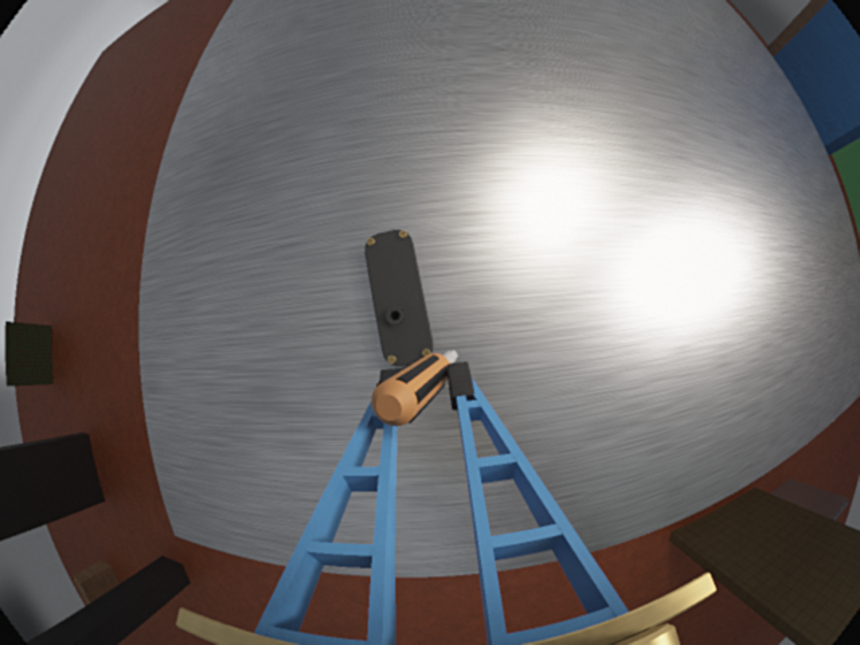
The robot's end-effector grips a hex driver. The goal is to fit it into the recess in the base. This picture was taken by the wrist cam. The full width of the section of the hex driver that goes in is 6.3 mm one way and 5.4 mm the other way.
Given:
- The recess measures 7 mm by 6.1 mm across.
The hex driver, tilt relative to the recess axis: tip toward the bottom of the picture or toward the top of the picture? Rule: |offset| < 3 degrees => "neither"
Up
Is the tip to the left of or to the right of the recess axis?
Right
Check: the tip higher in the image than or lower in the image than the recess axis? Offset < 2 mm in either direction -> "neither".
Lower
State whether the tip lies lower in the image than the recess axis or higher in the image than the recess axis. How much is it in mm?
Lower, 24.6 mm
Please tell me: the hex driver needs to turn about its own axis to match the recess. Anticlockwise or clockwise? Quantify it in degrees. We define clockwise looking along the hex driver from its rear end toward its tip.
Hard to tell from this view: somewhere between 14 degrees clockwise and 18 degrees anticlockwise. A closer look or another angle would help.
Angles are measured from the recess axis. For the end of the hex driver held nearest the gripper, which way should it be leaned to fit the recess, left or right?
right
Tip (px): x=452, y=355
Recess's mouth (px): x=395, y=315
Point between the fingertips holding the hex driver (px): x=424, y=372
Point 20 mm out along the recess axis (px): x=389, y=312
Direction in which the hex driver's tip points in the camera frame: [0.28, -0.08, 0.96]
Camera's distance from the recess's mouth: 20.7 cm
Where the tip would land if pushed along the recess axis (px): x=450, y=353
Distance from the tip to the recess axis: 43.3 mm
